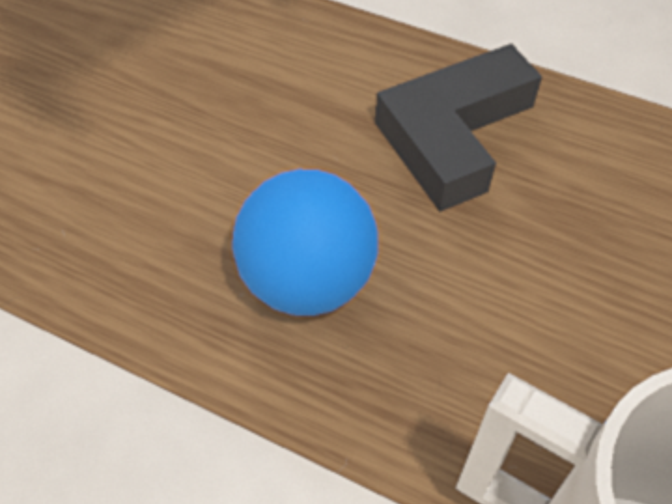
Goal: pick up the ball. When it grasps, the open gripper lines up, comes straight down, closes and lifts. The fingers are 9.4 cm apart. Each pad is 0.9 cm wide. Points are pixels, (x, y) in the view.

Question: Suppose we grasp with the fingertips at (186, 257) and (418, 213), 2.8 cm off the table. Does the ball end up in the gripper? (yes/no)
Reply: yes
